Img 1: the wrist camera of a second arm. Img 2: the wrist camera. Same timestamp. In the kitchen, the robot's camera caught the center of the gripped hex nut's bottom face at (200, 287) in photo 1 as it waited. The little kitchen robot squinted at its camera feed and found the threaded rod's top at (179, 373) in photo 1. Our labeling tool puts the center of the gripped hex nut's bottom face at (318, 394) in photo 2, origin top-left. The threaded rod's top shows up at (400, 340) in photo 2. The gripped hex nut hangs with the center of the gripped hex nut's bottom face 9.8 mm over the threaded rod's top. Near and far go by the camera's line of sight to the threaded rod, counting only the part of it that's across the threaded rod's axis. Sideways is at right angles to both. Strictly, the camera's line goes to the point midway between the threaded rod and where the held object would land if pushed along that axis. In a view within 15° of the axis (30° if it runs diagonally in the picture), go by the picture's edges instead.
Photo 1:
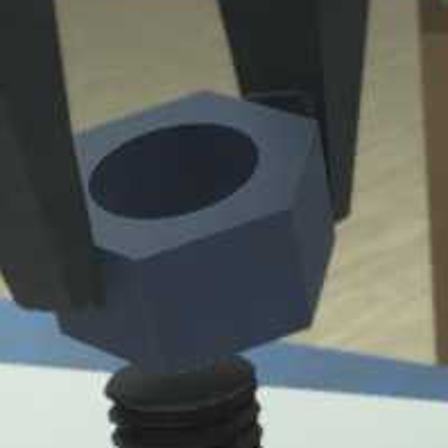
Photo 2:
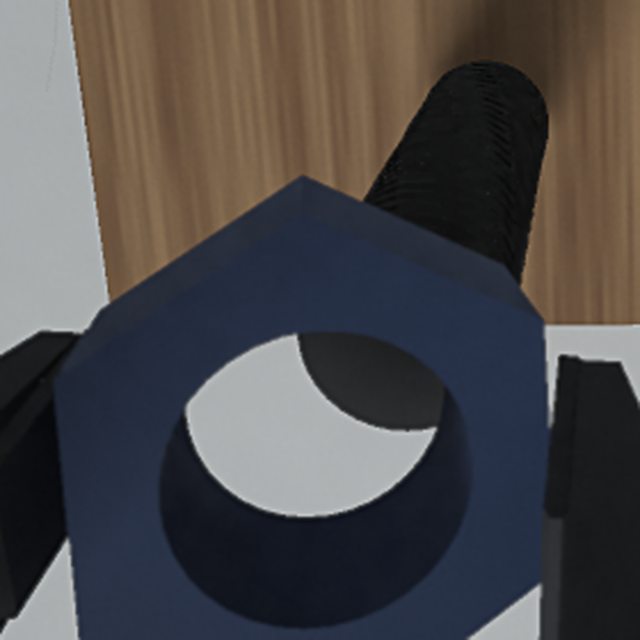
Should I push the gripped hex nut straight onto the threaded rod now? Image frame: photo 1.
Not yet. Swing the gripped hex nut's back end 5.5° to the right and 17.1° away from the viewer, pivoting on its leading end. Move the gripped hex nut 3.8 mm to the left and 3.2 mm toward the viewer. Then slide it straight on.
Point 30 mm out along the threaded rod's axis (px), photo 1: (150, 135)
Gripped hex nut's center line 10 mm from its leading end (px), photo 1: (184, 219)
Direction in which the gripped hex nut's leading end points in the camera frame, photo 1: [0.19, 0.70, 0.69]
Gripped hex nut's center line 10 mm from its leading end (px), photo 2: (319, 441)
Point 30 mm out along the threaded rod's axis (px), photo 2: (315, 555)
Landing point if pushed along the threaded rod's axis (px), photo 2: (346, 339)
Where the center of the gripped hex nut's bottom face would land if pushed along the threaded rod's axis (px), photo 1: (208, 361)
